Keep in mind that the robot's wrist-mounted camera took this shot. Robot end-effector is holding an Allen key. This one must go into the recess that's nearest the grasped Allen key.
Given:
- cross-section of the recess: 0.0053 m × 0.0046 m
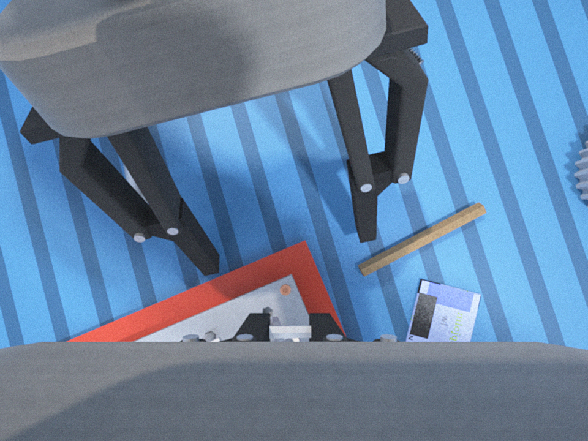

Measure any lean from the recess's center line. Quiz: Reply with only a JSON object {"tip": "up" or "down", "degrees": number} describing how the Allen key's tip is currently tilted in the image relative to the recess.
{"tip": "down", "degrees": 5}

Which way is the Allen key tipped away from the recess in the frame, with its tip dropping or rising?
dropping

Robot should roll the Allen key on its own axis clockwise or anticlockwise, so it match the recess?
anticlockwise

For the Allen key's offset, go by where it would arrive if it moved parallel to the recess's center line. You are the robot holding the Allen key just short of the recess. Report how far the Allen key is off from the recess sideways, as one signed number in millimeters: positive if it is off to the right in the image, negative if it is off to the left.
+5.1 mm

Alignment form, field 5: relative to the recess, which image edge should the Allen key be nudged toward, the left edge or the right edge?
Left edge

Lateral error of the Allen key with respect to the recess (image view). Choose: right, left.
Right

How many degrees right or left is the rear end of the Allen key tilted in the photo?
4° right.
